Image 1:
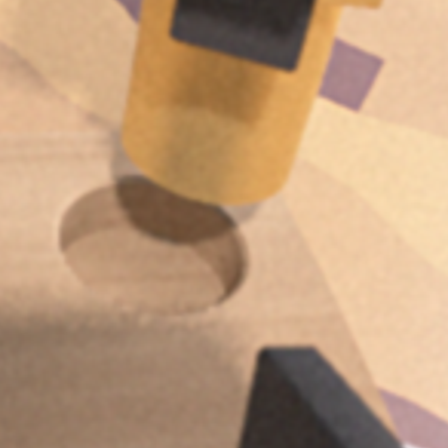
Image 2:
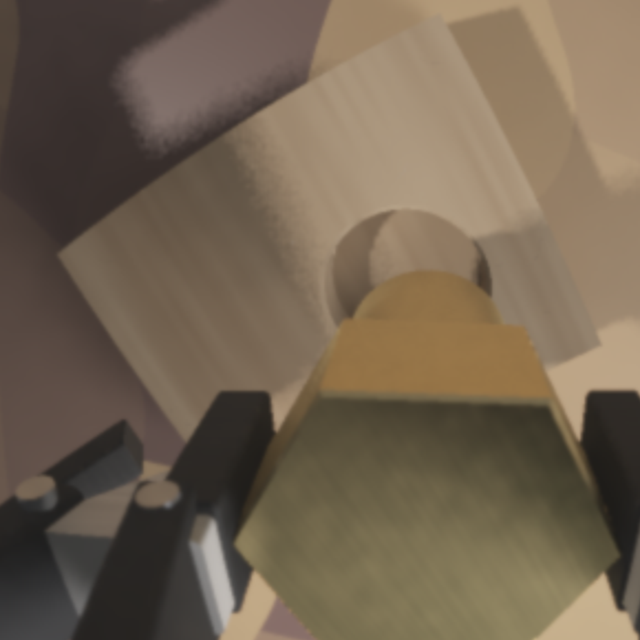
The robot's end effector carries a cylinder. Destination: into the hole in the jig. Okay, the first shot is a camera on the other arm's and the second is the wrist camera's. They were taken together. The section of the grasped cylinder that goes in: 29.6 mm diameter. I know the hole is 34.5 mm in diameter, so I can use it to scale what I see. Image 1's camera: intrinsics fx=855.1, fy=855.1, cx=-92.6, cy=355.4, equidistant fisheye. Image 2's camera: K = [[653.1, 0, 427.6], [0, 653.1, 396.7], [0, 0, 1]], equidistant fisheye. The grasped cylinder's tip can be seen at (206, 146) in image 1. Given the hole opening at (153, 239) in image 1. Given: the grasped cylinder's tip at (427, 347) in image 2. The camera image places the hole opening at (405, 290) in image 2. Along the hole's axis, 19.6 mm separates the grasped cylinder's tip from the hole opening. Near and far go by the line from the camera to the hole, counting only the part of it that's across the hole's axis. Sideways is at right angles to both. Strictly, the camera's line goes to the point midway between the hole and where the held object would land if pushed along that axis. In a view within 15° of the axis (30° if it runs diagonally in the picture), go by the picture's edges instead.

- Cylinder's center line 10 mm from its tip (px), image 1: (219, 98)
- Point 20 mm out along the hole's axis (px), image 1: (174, 152)
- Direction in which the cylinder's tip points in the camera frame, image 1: [0.02, 0.62, 0.78]
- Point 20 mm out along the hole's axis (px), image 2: (401, 322)
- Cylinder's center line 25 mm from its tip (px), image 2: (427, 409)
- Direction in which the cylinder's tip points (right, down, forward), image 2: [0.00, -0.44, 0.90]
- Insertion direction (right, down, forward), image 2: [0.00, -0.44, 0.90]
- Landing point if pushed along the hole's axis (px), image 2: (427, 312)
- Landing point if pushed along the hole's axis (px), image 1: (184, 231)
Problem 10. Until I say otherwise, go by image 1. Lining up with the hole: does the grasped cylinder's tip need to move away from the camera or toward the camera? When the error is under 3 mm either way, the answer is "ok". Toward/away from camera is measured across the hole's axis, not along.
Toward
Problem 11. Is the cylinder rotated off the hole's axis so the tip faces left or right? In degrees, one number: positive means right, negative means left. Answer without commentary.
0
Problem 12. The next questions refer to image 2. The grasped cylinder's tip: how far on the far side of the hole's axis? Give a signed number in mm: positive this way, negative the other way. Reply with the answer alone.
4.7
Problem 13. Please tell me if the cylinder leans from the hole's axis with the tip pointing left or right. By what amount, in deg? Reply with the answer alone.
0°
